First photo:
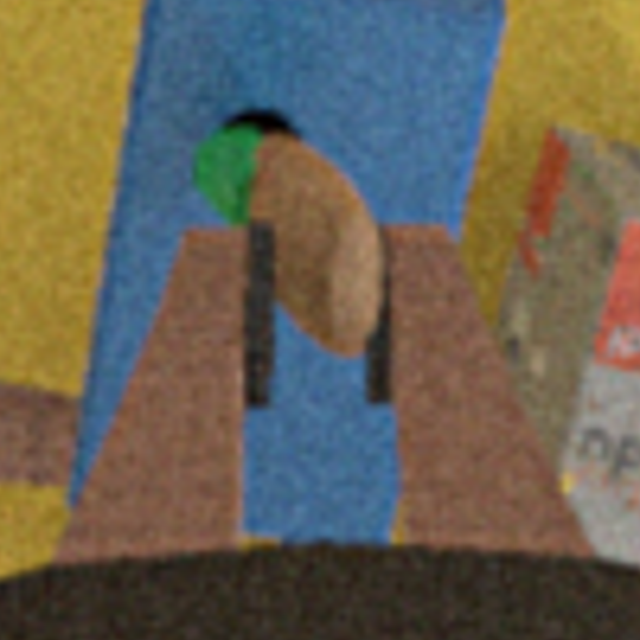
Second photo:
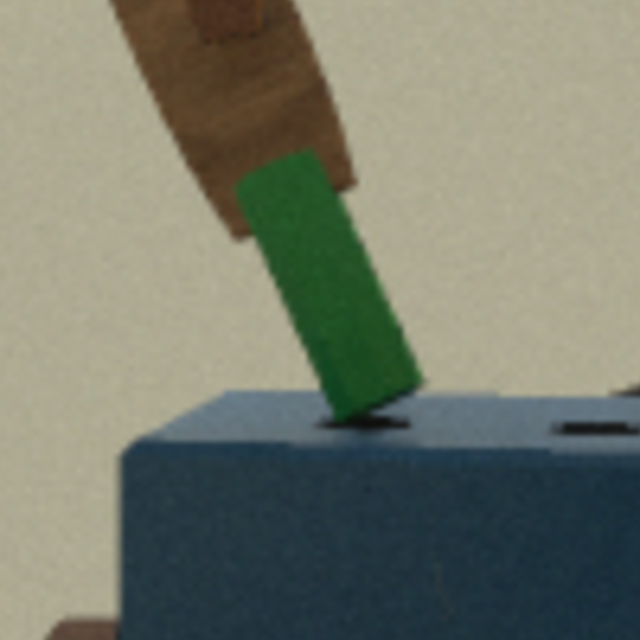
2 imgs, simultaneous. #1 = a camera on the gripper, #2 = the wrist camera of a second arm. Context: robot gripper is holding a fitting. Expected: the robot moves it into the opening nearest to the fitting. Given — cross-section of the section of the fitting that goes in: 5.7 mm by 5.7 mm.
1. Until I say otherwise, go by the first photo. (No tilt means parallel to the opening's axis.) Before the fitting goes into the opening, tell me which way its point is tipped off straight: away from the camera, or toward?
Away
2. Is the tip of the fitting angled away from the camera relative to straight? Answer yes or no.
yes
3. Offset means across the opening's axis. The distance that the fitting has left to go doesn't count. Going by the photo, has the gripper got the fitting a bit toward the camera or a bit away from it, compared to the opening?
A bit away from the camera, 1 mm.
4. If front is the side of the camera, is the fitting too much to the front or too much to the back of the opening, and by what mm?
Too much to the back, 1 mm.
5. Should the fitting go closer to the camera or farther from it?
Closer
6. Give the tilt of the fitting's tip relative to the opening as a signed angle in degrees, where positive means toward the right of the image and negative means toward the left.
-11°
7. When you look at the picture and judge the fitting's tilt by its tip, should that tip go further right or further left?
The tip should go further right.
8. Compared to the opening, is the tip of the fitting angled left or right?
Left.
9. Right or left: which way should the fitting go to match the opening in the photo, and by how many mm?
Right, 2 mm
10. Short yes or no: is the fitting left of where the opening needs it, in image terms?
Yes
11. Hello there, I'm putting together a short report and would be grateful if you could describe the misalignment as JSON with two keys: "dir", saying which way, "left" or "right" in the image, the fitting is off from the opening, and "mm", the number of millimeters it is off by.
{"dir": "left", "mm": 2}
